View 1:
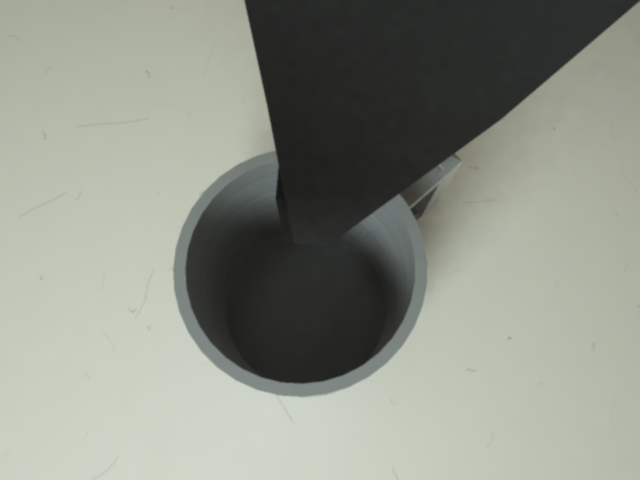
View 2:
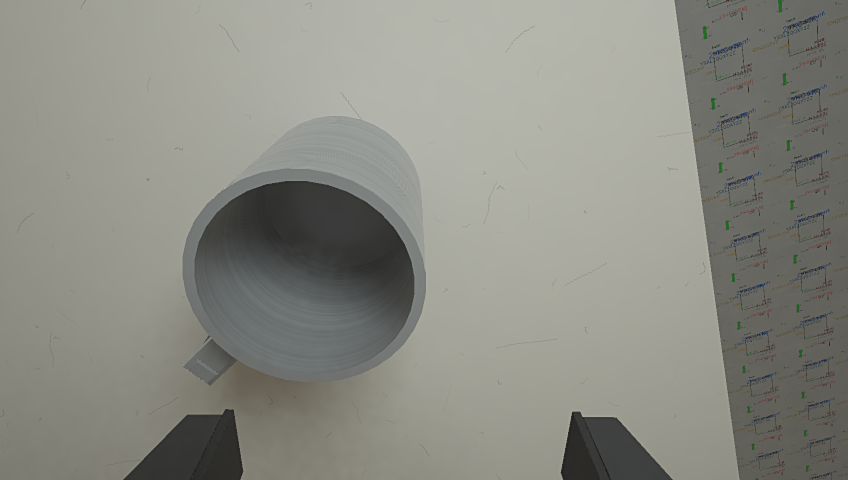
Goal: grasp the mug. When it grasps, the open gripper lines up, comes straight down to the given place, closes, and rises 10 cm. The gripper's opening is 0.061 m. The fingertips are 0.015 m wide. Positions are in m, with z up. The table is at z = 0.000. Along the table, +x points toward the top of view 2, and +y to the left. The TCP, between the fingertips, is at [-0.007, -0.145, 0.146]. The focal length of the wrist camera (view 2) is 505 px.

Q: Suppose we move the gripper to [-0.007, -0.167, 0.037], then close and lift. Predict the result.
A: It's held firmly, and lifts cleanly.

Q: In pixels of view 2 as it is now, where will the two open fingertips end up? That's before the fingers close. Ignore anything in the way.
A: [384, 222] and [541, 225]

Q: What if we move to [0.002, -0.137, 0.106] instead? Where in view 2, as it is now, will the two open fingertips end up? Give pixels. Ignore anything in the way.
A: [252, 289] and [495, 292]

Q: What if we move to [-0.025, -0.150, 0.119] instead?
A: [302, 411] and [545, 413]
